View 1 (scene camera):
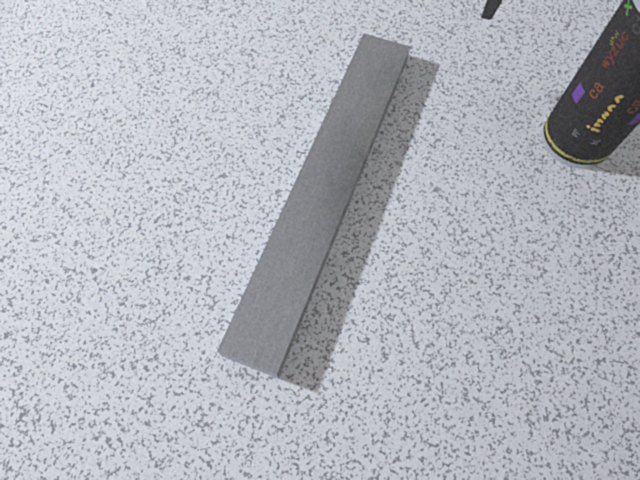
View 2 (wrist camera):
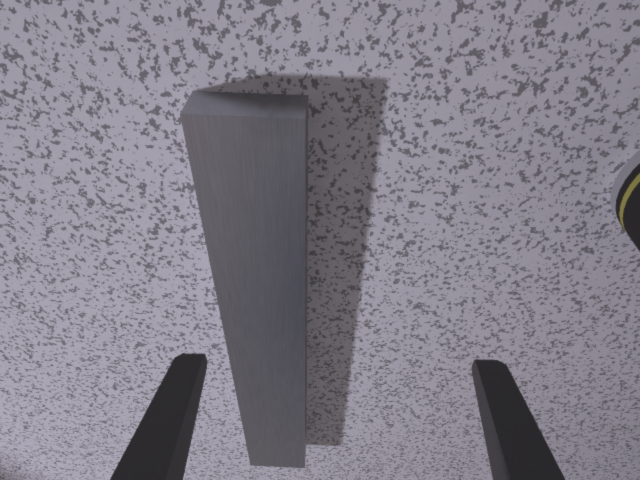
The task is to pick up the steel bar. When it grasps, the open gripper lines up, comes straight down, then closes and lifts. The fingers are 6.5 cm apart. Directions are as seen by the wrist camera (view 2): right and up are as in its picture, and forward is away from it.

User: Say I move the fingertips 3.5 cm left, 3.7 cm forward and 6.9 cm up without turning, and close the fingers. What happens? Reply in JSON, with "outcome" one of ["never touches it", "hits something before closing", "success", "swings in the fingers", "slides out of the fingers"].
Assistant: {"outcome": "swings in the fingers"}
